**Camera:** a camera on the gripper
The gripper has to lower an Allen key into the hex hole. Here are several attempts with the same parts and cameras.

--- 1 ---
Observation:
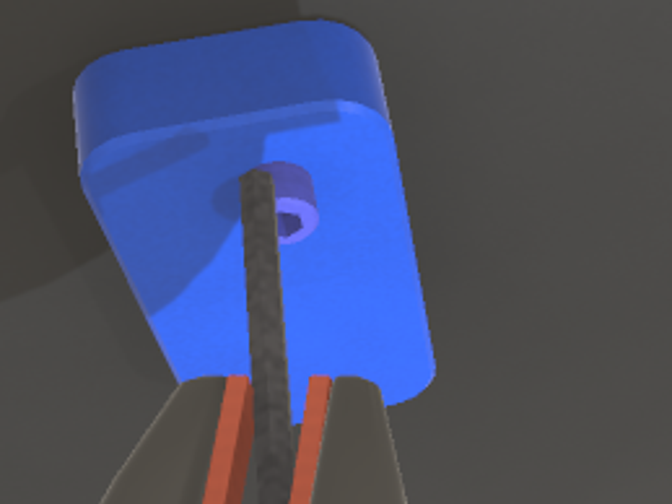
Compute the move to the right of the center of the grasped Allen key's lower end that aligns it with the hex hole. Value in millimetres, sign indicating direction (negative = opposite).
+1.6
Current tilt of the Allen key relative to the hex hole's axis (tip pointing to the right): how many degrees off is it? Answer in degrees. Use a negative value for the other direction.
+3.9
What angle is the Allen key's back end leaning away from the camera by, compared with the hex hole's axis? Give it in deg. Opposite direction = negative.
+0.5
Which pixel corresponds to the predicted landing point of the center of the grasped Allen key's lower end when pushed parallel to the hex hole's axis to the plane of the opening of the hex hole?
(253, 155)
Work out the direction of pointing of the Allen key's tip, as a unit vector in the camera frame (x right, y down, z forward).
[-0.17, -0.87, 0.46]

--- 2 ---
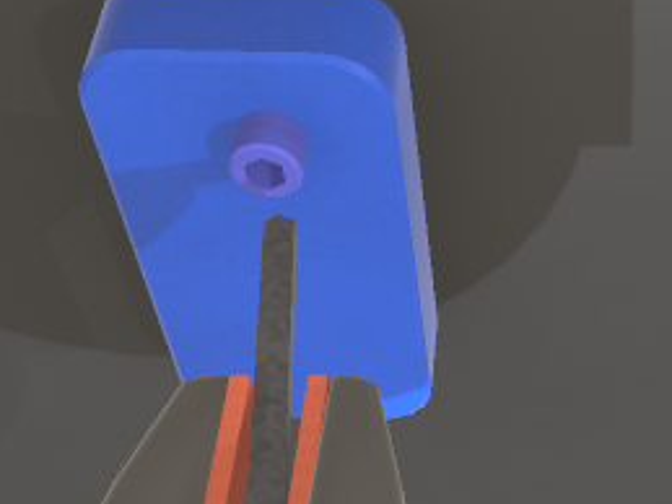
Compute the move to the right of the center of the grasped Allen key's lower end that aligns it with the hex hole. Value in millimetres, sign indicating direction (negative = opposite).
-2.2
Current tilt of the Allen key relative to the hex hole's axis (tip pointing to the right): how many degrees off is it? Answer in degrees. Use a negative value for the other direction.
-4.6
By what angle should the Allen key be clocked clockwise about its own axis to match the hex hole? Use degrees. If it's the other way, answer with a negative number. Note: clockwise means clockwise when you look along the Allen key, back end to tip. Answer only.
+1.4
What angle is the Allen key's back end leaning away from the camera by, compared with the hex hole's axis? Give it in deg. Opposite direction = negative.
-10.1
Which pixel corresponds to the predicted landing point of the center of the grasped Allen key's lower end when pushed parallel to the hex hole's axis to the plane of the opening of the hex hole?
(289, 181)
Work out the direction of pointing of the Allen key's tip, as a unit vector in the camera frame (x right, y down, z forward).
[-0.13, -0.72, 0.68]

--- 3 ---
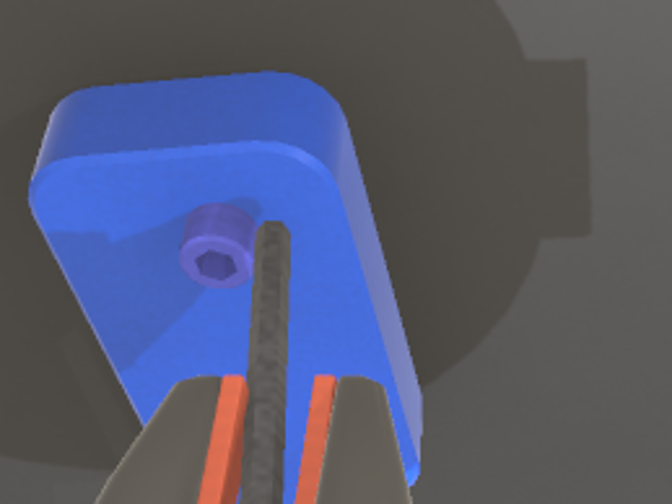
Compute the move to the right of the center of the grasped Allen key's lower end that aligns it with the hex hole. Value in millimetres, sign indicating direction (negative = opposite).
-4.5
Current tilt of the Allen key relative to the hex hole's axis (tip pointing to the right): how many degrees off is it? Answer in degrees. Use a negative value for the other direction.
-3.2
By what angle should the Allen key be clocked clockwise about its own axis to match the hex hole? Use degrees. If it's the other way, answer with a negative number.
+14.3
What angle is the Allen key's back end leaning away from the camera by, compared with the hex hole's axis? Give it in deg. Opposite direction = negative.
-7.6
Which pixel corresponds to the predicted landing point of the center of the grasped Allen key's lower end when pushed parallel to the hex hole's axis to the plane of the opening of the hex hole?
(273, 229)
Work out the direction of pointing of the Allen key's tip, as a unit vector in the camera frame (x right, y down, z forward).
[-0.14, -0.70, 0.70]

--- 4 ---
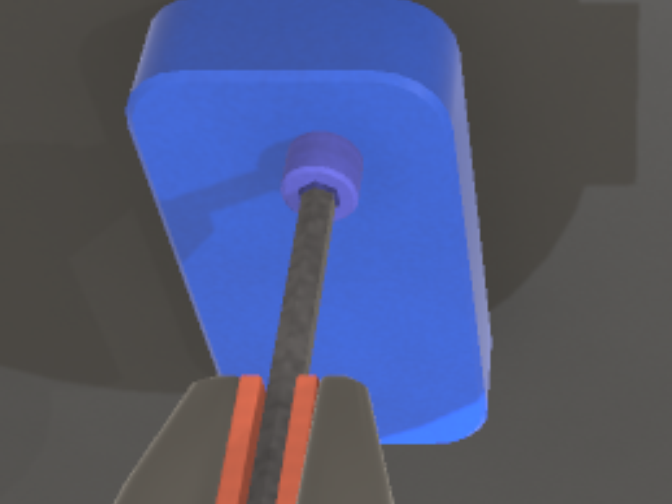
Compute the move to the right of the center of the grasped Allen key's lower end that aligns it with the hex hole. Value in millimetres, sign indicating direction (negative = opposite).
0.0
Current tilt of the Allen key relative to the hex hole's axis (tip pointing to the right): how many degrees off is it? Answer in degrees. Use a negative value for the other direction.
0.0
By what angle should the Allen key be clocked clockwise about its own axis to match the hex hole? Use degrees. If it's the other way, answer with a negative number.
0.0
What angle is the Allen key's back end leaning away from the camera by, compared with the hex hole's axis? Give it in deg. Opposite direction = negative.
0.0
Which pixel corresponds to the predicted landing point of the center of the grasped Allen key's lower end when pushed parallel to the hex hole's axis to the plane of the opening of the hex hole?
(319, 197)
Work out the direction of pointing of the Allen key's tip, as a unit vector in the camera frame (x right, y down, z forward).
[0.00, -0.81, 0.58]

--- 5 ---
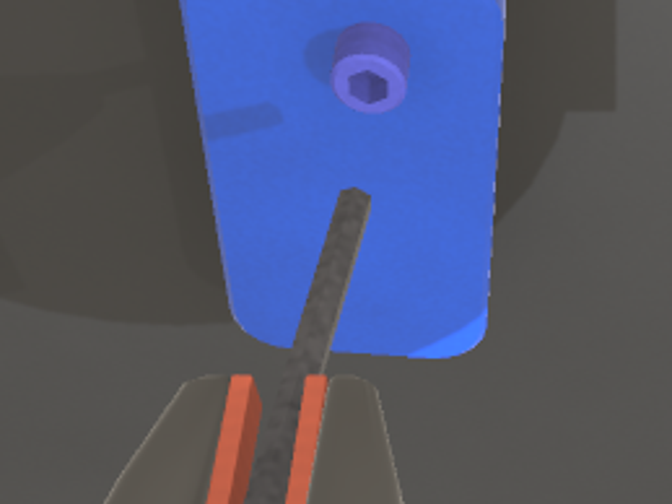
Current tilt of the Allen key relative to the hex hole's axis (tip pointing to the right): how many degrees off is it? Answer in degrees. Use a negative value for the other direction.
+6.1
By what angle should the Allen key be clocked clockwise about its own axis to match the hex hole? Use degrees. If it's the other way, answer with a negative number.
-0.6
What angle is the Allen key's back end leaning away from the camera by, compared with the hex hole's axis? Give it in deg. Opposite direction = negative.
+2.2
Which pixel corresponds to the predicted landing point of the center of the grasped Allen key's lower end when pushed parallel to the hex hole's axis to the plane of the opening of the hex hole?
(367, 123)
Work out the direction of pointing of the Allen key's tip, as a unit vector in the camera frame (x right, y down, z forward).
[0.11, -0.82, 0.57]

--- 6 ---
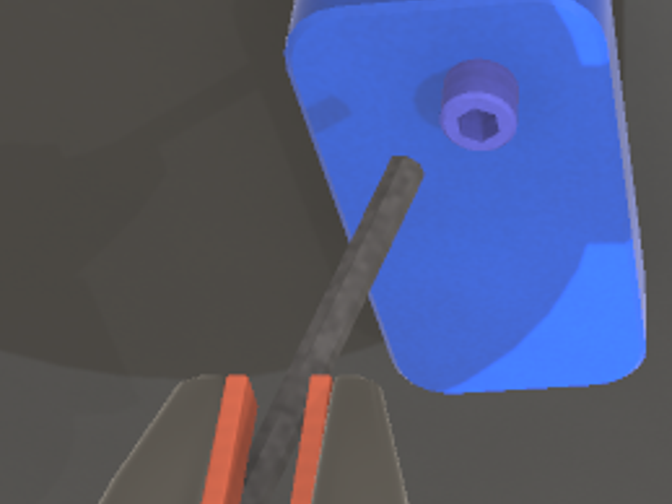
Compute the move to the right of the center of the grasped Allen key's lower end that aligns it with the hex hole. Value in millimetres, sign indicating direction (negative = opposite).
+5.5
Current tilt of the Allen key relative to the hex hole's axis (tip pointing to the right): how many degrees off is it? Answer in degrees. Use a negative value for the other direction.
+17.8
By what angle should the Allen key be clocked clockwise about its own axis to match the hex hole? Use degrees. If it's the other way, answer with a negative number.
-5.2
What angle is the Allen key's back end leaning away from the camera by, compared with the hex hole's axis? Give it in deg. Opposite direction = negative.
+20.9
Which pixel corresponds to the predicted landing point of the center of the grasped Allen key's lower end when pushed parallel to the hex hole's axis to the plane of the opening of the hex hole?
(416, 104)
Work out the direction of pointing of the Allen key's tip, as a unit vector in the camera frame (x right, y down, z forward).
[0.36, -0.89, 0.28]
